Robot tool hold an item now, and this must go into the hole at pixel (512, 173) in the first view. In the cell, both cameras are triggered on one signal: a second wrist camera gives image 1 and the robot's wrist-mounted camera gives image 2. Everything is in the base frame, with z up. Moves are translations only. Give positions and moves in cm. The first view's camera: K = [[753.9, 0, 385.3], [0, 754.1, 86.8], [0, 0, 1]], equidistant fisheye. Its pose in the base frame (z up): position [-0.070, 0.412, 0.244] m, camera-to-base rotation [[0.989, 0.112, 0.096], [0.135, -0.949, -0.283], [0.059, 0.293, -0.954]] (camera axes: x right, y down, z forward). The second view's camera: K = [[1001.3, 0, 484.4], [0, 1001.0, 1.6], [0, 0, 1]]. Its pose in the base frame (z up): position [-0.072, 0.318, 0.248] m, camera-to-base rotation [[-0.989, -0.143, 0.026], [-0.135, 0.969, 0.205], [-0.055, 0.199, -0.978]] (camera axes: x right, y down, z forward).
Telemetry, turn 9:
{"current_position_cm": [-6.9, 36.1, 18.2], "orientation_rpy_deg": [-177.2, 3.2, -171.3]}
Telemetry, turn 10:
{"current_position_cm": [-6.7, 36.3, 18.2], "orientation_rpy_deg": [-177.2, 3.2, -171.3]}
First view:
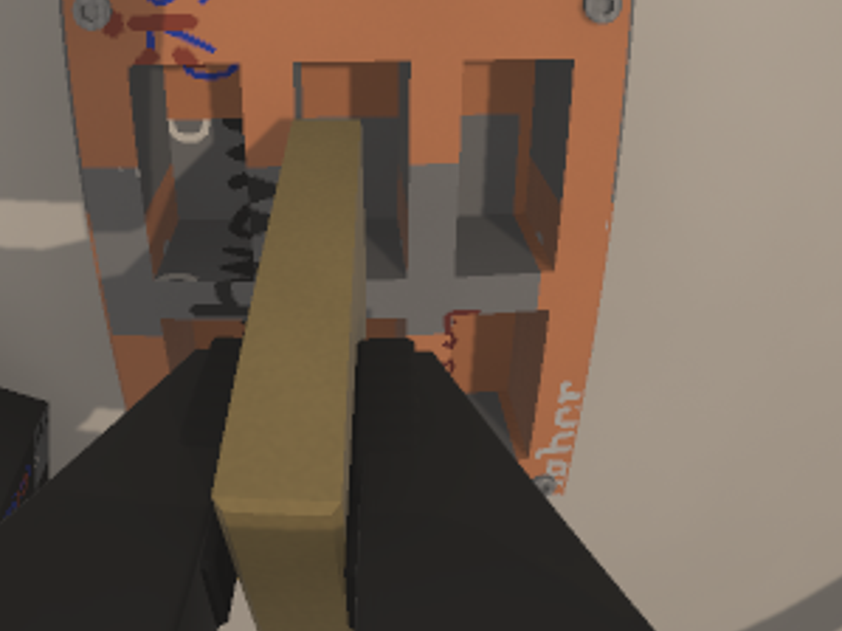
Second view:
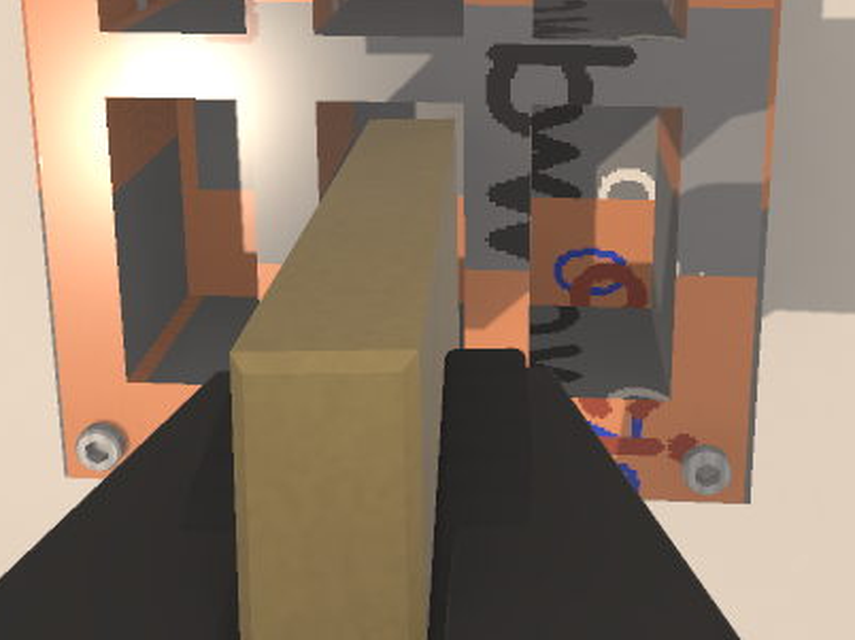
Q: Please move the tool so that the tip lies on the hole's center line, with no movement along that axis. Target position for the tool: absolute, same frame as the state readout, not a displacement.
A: [-4.1, 36.9, 18.2]

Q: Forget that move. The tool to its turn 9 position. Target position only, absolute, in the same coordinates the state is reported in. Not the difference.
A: [-6.9, 36.1, 18.2]
